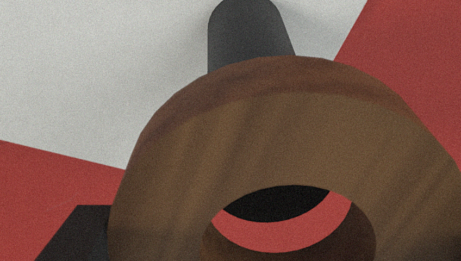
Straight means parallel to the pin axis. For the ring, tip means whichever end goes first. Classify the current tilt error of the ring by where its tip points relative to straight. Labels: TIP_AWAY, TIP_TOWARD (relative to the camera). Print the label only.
TIP_AWAY
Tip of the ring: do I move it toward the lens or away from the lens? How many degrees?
Toward the lens, 7°
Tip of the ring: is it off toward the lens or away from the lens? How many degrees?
Away from the lens, 7°
